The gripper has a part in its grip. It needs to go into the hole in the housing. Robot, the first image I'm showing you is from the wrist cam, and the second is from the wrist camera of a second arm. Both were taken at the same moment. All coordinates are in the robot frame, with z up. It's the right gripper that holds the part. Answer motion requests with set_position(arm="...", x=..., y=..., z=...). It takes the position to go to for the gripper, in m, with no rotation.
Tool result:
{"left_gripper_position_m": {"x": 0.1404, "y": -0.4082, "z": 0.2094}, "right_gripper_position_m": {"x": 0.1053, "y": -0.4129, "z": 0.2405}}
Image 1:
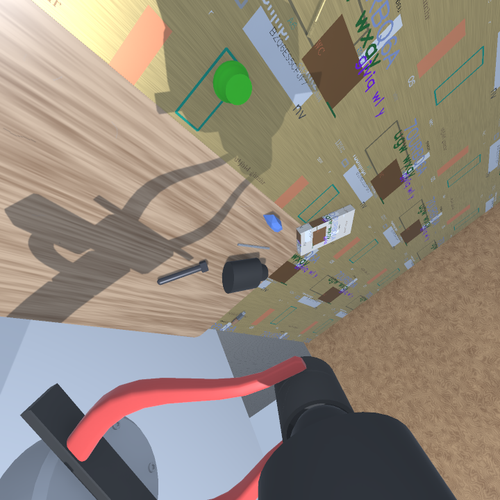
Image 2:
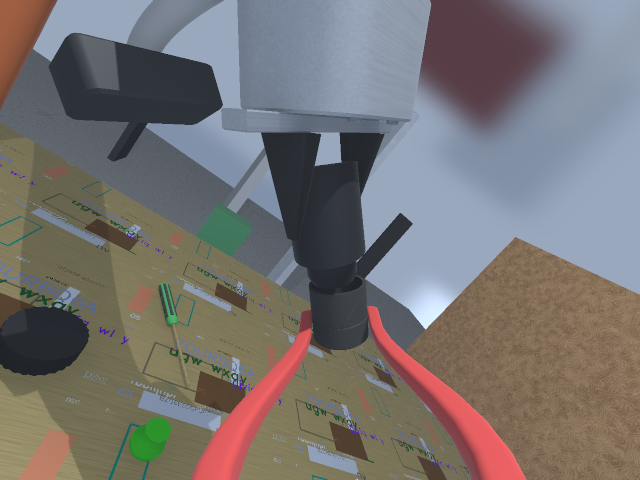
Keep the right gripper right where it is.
set_position(arm="right", x=0.1053, y=-0.4129, z=0.2405)
